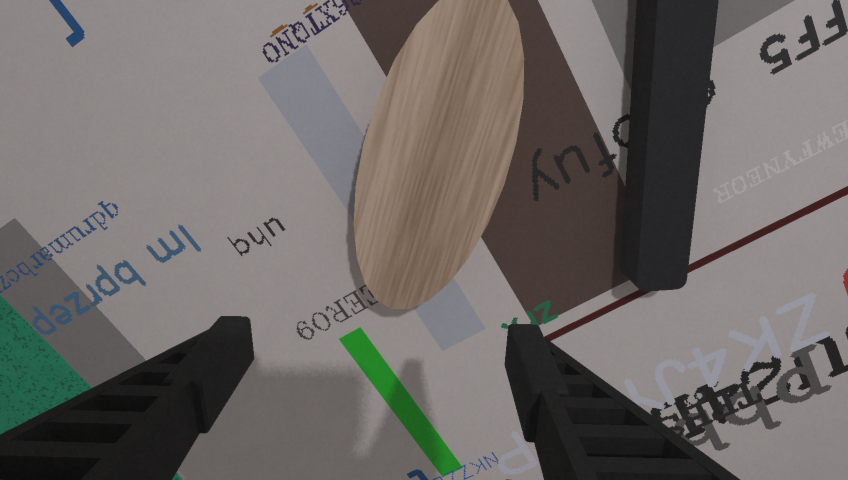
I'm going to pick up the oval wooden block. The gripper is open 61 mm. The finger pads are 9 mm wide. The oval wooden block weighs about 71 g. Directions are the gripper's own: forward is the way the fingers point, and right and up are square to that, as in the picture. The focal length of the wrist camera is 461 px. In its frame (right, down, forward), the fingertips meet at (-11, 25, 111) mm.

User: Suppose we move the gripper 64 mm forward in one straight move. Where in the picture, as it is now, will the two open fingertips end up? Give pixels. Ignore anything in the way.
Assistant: (314, 247) and (478, 252)

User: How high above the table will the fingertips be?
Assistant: 37 mm

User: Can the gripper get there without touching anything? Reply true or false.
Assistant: true
